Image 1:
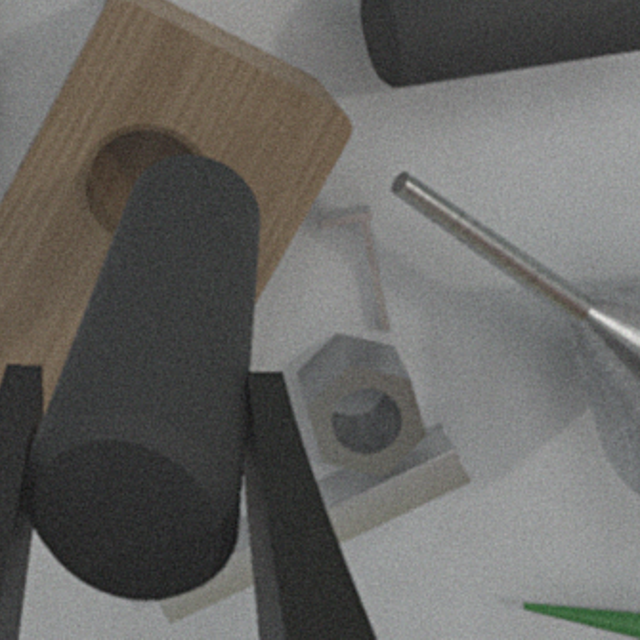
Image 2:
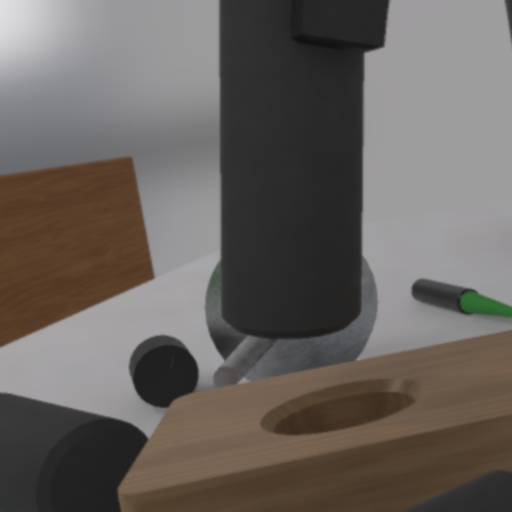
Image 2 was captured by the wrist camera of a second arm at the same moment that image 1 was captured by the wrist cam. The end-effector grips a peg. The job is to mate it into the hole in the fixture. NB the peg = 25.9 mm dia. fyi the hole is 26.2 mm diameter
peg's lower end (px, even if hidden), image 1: (194, 210)
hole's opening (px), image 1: (145, 192)
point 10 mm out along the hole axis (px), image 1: (144, 212)
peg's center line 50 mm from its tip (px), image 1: (150, 405)
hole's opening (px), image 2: (343, 404)
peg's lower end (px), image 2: (292, 321)
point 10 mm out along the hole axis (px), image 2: (333, 351)
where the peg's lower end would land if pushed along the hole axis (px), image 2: (306, 401)
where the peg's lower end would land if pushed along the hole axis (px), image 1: (190, 179)
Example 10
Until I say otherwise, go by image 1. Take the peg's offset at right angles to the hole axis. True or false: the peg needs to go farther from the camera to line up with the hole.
True
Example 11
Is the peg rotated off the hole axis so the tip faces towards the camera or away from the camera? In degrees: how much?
towards, 6°
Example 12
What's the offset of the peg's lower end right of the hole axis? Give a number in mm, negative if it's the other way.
10
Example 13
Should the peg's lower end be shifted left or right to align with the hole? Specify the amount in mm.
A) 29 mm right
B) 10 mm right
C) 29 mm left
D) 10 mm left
D
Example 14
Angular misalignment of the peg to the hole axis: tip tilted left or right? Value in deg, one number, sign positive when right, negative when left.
10
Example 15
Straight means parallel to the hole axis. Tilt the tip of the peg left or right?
Left
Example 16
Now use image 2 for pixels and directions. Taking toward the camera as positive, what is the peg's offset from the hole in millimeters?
-8 mm
